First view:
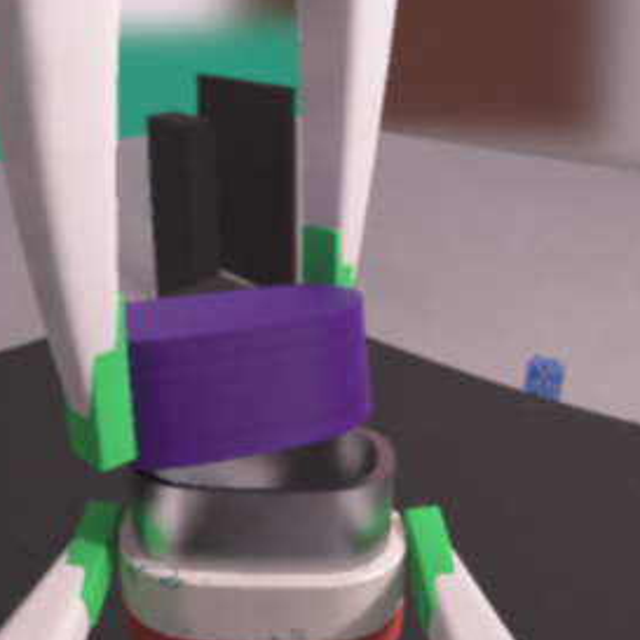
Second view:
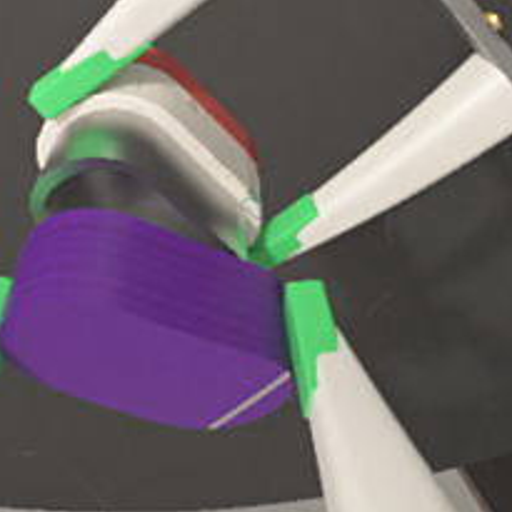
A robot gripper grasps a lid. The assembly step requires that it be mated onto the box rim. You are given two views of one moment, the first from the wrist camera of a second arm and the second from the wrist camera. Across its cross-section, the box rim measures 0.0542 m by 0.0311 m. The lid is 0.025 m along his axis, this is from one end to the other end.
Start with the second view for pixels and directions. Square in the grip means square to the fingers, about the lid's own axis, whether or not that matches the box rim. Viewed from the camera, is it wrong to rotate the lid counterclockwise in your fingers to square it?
No
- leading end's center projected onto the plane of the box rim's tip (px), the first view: (231, 453)
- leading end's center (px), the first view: (231, 424)
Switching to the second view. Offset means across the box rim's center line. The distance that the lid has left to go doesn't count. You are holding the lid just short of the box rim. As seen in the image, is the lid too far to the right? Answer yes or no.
Yes
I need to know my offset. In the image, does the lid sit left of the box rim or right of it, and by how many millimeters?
Right of it, 4.2 mm
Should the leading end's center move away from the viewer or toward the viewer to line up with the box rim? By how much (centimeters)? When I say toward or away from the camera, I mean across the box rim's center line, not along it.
0.39 cm toward
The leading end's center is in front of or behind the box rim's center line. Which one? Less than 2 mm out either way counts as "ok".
behind
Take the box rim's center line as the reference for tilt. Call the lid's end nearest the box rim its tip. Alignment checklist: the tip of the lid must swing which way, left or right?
right
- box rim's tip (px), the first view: (260, 454)
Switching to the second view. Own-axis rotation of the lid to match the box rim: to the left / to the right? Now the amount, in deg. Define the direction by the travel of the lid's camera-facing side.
20° right
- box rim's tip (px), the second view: (140, 247)
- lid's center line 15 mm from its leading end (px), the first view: (223, 356)
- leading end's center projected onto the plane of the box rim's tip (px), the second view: (157, 262)
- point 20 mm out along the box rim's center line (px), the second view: (129, 310)
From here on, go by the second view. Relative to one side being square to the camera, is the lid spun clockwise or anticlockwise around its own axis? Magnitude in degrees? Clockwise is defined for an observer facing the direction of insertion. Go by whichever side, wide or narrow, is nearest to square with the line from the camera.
26° clockwise
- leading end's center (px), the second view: (154, 283)
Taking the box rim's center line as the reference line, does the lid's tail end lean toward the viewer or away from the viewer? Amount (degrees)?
6° away
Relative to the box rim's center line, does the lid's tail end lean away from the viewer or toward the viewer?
away
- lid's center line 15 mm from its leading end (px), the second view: (149, 336)
